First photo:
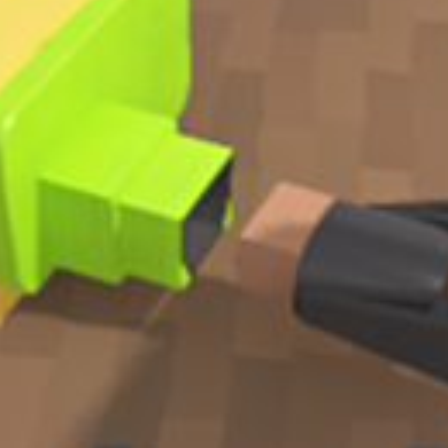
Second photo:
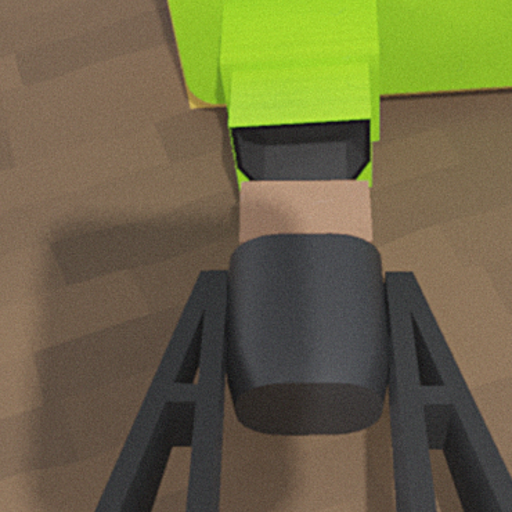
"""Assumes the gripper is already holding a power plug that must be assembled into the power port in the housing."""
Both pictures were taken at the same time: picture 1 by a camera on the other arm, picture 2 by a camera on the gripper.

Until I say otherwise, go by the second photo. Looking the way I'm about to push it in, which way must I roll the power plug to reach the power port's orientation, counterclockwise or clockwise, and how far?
Counterclockwise, 5°.

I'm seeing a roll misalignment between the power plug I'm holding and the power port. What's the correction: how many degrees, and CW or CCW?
5° CCW

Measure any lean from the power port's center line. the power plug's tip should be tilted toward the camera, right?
no

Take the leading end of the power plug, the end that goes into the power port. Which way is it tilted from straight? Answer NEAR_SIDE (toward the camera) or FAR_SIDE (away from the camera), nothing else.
NEAR_SIDE

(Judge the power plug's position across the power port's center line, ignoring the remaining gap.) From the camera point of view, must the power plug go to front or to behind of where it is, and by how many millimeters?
To front, 1 mm

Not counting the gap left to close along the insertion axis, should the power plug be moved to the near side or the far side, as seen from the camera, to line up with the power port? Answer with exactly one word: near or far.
near

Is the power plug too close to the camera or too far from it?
Too far
